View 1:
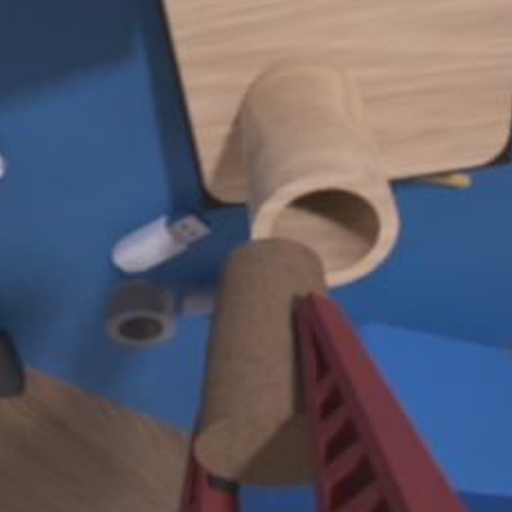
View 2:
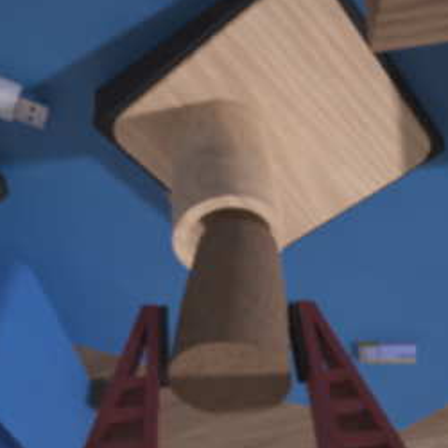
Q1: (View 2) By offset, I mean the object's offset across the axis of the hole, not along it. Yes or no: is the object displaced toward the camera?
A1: Yes
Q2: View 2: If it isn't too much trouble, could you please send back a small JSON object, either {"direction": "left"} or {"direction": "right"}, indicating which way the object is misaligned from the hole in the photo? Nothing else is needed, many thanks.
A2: {"direction": "right"}
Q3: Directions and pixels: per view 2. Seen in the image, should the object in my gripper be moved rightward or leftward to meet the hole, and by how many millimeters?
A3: Leftward, 2.0 mm
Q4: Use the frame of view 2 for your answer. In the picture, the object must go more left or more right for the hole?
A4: More left
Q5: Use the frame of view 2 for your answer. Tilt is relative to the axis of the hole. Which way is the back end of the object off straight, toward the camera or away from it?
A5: Toward the camera, by 2°.
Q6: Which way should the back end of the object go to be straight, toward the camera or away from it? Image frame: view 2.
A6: Away from the camera, by 2°.
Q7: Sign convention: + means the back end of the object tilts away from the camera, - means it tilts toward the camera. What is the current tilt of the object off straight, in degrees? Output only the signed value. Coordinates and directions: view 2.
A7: -2
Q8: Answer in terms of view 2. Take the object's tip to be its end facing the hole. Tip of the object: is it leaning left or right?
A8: Right.
